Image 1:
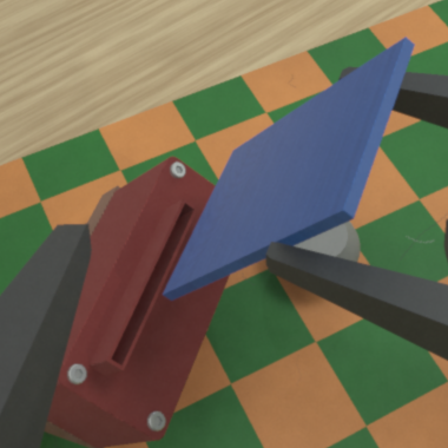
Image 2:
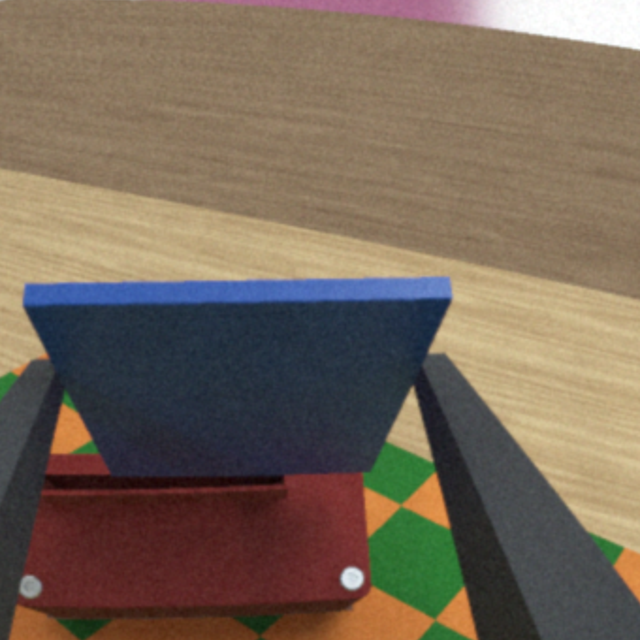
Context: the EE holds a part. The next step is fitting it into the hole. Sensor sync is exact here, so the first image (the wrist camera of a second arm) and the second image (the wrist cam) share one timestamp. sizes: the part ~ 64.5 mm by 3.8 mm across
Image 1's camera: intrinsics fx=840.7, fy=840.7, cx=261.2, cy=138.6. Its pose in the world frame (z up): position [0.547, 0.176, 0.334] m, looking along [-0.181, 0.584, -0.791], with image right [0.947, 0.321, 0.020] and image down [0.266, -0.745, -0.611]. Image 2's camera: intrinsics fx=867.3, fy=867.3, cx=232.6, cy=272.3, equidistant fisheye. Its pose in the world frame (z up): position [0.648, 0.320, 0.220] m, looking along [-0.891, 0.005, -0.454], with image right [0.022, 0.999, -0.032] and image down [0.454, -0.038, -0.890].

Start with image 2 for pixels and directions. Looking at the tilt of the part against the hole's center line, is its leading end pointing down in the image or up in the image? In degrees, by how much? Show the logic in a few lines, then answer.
Leading end at (240, 468)
50 mm back along its center line: (239, 399)
If it were straight, that would be at (239, 409)
The difference has a component of 10.6 px up in the image
At about 4.88 px/mm, that's 10.6 / 4.88 = 2.2 mm
Its back end leans asin(2.2 / 50) = 3° that way, so its leading end points down in the image
Final answer: down, 3°
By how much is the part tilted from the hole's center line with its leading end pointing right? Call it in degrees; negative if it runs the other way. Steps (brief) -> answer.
Leading end at (240, 468)
50 mm back along its center line: (239, 399)
If it were straight, that would be at (239, 409)
The difference has a component of 0.4 px left
At about 5.14 px/mm, that's 0.4 / 5.14 = 0.1 mm
Its back end leans asin(0.1 / 50) = 0° that way
Final answer: 0
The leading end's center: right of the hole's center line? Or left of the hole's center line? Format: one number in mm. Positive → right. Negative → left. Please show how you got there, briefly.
Leading end at (240, 468), hole at (161, 480)
Gap along the axis ≈ 16.1 mm
Pushed straight in, it lands at (241, 482)
Its miss has a component of 79.4 px right
Scale that way ≈ 3.75 px/mm
Offset = 79.4 / 3.75 = 21.2 mm
Final answer: 21.2
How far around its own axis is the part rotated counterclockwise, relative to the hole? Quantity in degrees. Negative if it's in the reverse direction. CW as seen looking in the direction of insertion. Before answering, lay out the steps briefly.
Across its leading end, its midline runs from (112, 469) to (369, 465)
Matched to the hole, that would run from (112, 472) to (369, 462)
So it's rolled about 2° clockwise
Final answer: -2
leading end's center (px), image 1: (203, 221)
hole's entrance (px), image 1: (155, 279)
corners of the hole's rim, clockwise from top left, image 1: (185, 202), (194, 209), (121, 365), (110, 359)
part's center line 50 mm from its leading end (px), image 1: (284, 175)
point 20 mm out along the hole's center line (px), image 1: (184, 266)
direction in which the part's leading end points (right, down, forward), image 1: [-0.55, 0.36, 0.76]
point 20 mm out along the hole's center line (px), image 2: (154, 463)
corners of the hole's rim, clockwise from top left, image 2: (42, 474), (283, 468), (284, 484), (42, 490)
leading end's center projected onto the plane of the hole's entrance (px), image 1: (180, 232)
